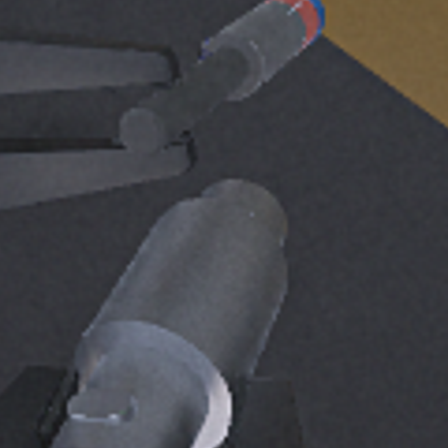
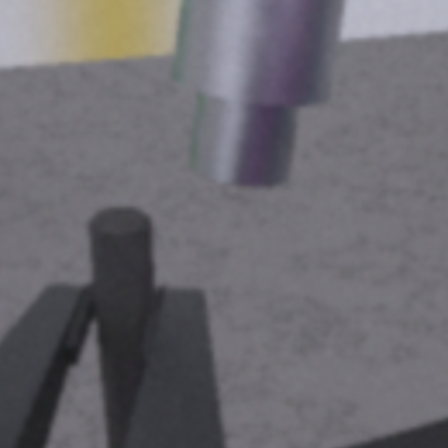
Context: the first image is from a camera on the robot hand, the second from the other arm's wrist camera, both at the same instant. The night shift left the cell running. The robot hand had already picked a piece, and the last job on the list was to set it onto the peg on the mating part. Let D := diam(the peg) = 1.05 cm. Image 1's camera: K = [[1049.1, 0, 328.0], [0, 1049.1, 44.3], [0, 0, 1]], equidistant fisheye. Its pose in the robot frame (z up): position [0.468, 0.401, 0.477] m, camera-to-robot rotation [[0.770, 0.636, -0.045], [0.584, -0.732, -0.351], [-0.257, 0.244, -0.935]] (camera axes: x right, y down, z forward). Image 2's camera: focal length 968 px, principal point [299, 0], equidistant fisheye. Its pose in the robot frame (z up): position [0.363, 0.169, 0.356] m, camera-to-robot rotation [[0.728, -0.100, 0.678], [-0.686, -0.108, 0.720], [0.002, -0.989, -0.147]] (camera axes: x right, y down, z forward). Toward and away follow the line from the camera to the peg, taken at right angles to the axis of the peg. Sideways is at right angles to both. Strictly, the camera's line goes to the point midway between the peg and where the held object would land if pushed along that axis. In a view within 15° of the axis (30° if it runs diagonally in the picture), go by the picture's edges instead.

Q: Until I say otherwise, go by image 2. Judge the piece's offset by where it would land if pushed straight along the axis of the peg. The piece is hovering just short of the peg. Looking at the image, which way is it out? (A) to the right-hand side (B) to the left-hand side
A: A
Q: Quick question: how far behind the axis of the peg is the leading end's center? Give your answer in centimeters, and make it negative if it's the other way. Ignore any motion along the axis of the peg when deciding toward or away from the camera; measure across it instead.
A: 1.6
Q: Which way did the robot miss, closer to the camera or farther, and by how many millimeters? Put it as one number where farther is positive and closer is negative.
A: +16 mm
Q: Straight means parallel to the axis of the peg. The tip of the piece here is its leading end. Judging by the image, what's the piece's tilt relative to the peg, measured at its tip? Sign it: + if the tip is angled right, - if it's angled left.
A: -9°
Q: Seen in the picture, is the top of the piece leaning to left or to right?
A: right
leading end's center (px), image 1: [241, 219]
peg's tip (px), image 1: [140, 135]
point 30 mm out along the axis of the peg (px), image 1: [68, 190]
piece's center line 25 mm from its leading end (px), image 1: [203, 293]
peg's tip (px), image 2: [119, 215]
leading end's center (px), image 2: [238, 171]
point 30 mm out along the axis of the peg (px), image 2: [111, 32]
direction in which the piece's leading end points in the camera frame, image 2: [-0.15, 0.98, 0.12]
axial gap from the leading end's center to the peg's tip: 0.1 cm
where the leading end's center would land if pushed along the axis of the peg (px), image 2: [238, 179]
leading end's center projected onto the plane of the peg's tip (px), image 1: [244, 216]
